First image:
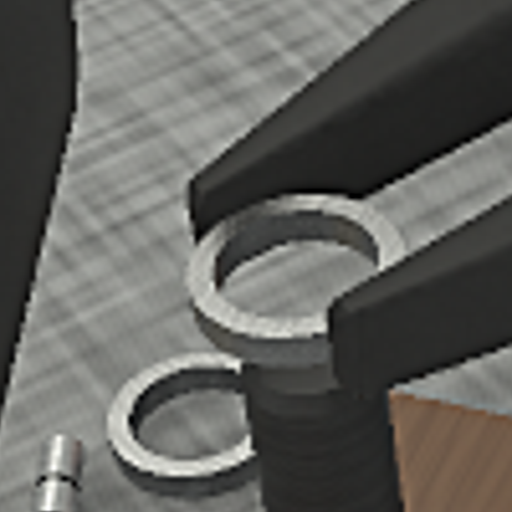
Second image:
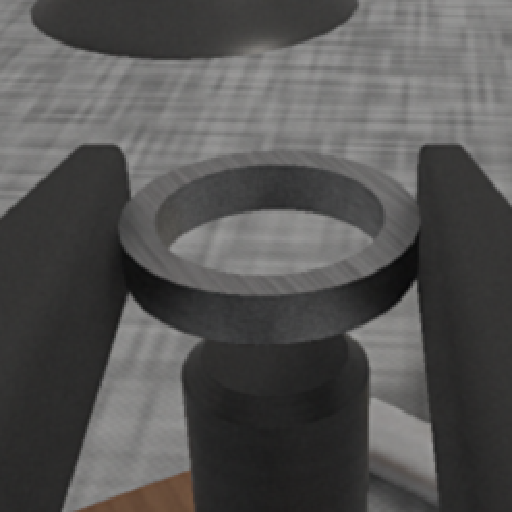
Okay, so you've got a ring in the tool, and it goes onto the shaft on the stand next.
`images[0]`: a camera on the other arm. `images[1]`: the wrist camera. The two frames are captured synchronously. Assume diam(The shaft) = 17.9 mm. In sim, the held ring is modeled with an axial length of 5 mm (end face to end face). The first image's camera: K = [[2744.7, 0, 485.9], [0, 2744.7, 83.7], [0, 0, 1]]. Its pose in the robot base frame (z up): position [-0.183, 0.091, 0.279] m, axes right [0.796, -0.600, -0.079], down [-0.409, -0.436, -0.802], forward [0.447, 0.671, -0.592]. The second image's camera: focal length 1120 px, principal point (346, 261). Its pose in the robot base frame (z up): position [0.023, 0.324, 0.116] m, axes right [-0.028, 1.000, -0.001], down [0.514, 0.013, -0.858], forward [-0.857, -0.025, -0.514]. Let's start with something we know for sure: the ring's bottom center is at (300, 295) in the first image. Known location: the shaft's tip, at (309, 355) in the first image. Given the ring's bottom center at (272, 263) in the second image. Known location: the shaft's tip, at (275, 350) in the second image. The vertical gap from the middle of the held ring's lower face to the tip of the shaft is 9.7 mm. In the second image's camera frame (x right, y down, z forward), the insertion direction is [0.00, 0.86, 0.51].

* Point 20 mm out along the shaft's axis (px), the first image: (289, 230)
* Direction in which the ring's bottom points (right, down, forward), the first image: [0.08, 0.80, 0.59]
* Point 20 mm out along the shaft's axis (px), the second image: (267, 159)
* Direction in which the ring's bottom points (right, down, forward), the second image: [0.00, 0.86, 0.51]
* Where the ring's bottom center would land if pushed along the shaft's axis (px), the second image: (275, 351)
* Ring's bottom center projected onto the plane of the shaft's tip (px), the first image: (310, 355)

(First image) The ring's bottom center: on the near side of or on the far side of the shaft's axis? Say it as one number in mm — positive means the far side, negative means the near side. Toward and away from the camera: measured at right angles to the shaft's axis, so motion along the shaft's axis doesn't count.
0
